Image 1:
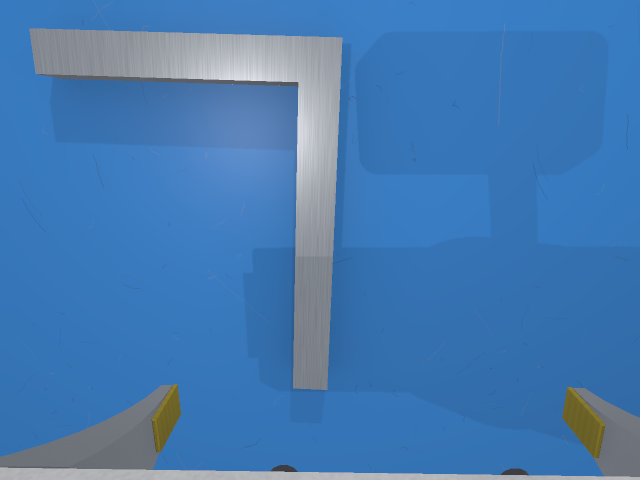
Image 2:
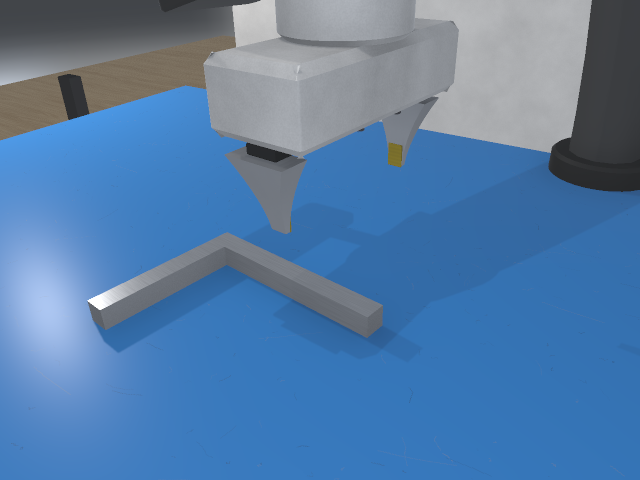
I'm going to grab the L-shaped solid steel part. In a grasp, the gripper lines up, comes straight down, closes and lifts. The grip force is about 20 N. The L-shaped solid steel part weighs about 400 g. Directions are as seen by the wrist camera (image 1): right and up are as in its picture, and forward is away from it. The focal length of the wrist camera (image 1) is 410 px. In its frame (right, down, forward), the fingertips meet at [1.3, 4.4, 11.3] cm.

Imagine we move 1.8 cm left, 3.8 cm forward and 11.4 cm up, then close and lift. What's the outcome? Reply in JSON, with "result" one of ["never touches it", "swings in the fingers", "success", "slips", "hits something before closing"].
{"result": "hits something before closing"}

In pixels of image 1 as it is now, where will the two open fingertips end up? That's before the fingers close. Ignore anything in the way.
[166, 53] and [452, 47]

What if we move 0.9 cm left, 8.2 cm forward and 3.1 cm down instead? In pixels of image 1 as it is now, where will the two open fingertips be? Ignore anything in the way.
[219, 397] and [441, 399]

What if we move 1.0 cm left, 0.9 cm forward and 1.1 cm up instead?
[155, 352] and [510, 353]
